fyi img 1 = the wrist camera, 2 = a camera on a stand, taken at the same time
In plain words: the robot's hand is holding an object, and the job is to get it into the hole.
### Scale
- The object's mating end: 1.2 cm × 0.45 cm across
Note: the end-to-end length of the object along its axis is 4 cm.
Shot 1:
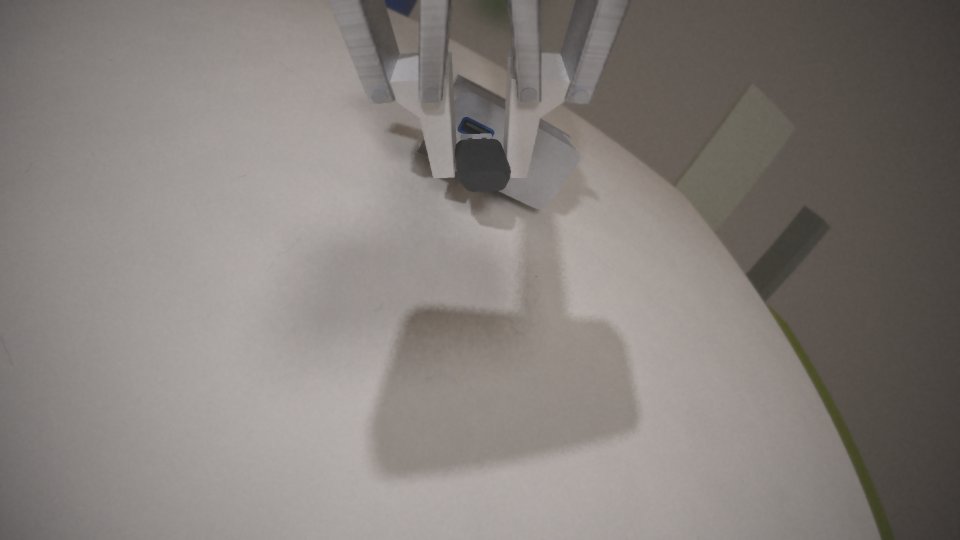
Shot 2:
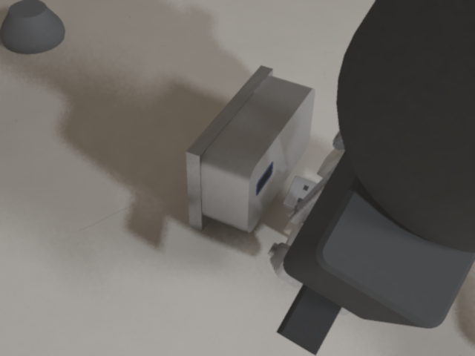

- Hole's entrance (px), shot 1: (476, 130)
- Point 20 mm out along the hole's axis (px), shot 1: (481, 147)
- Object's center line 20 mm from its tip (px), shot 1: (480, 157)
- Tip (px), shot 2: (290, 190)
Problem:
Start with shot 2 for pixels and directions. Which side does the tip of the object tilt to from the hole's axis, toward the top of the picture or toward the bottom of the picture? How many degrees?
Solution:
2 degrees up
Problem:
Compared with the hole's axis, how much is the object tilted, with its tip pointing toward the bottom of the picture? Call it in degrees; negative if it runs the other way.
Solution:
-2
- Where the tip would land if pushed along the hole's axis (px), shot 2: (263, 181)
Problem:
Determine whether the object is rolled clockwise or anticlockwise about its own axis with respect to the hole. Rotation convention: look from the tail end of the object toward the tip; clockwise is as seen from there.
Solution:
Anticlockwise
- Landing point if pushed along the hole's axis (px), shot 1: (472, 129)
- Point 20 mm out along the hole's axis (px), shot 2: (312, 195)
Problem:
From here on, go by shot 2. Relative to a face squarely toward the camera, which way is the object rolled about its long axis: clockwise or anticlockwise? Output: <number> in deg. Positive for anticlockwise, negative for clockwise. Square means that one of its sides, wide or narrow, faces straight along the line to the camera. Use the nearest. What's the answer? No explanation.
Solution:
-14
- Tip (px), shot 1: (475, 139)
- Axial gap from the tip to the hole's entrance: 11 mm
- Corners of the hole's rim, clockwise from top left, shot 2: (272, 163), (271, 173), (257, 193), (257, 183)
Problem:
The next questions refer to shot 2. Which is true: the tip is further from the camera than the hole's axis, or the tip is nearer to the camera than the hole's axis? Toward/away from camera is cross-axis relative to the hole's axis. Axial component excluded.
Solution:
Nearer
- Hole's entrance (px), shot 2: (264, 178)
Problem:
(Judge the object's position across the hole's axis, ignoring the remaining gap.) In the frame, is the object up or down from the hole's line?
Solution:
It's down from the line in the frame.
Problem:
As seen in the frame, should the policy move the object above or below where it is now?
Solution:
Above
